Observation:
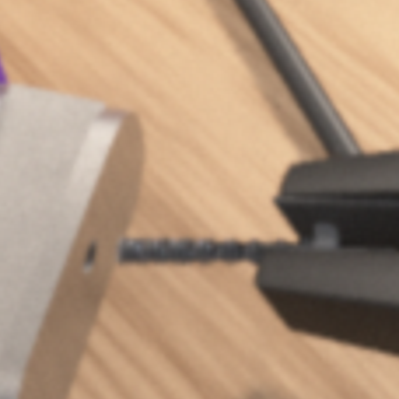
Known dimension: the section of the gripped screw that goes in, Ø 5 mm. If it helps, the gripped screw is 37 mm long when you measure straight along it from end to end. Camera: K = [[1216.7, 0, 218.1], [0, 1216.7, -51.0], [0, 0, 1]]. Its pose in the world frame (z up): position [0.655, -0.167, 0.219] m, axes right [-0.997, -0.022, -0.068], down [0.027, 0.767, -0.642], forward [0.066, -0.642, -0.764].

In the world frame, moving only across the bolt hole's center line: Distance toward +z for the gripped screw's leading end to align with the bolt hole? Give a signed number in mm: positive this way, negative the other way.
-9

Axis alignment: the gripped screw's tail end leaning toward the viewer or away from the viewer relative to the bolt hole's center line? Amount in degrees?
6 degrees away

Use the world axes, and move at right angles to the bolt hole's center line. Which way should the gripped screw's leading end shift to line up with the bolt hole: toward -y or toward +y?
-y

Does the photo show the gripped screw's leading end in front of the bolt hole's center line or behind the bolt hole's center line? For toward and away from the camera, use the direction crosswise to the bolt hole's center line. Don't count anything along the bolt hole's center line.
in front

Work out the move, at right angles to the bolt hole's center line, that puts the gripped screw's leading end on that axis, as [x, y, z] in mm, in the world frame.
[-0.5, -1.9, -9.5]

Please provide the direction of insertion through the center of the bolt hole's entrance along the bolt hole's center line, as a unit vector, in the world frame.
[0.97, -0.25, 0.00]

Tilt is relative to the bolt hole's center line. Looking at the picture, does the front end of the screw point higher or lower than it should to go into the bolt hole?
lower

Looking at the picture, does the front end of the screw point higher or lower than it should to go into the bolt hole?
lower

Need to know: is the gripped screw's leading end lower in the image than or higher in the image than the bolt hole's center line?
higher

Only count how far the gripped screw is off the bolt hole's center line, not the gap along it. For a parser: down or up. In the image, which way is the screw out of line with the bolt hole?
up
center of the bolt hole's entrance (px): (90, 256)
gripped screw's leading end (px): (119, 251)
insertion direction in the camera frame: [-0.96, -0.17, 0.23]
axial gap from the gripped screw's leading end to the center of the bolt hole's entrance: 7 mm
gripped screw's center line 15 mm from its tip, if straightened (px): (203, 271)
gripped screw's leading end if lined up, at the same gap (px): (129, 265)
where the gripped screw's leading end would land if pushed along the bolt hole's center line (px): (78, 241)
